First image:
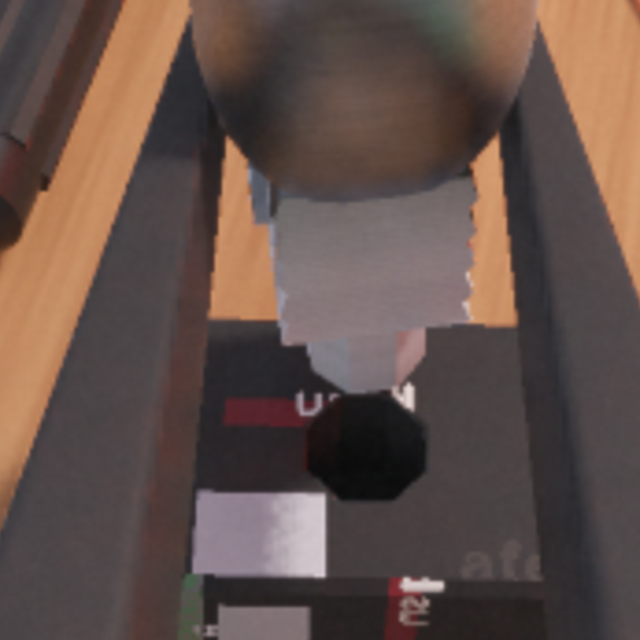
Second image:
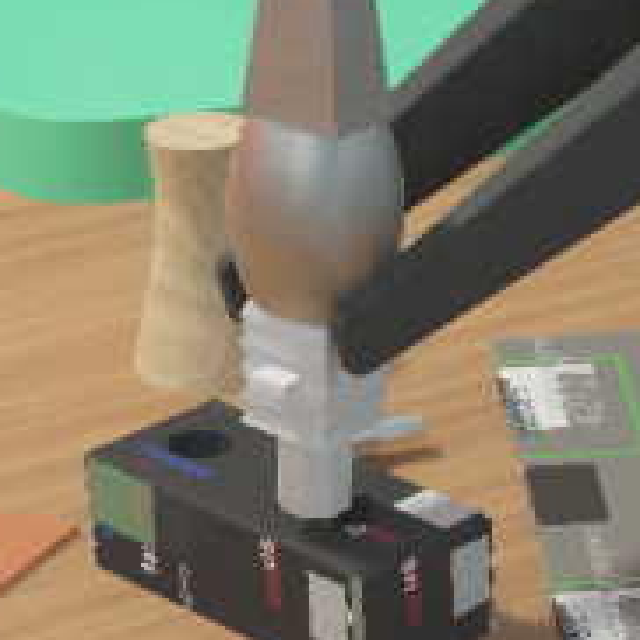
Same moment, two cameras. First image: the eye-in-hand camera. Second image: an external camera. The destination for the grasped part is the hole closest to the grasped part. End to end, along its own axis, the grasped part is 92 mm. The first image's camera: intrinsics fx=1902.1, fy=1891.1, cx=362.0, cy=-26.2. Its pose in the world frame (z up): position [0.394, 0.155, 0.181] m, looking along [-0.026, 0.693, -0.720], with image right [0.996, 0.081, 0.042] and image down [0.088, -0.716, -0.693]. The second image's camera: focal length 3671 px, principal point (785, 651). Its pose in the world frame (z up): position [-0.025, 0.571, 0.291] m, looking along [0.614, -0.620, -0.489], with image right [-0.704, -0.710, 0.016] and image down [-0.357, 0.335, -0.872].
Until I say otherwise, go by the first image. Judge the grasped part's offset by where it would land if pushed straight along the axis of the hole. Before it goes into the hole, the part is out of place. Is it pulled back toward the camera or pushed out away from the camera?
Pushed out

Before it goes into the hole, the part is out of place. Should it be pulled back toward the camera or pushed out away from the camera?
Pulled back

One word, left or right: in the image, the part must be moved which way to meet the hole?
right

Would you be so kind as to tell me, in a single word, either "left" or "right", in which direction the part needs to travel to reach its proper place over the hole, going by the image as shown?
right

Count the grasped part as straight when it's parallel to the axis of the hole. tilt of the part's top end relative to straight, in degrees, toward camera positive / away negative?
+2°

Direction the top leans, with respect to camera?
Toward the camera.

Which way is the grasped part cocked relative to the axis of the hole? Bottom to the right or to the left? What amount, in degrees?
3 degrees right
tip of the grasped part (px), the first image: (365, 344)
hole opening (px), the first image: (366, 446)
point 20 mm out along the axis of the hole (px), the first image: (376, 328)
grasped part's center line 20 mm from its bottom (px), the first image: (364, 223)
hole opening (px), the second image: (353, 508)
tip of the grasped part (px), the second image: (314, 502)
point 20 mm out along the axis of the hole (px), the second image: (348, 396)
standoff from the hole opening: 4 mm
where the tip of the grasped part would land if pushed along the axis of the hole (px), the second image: (315, 527)
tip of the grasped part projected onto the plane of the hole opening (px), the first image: (363, 369)
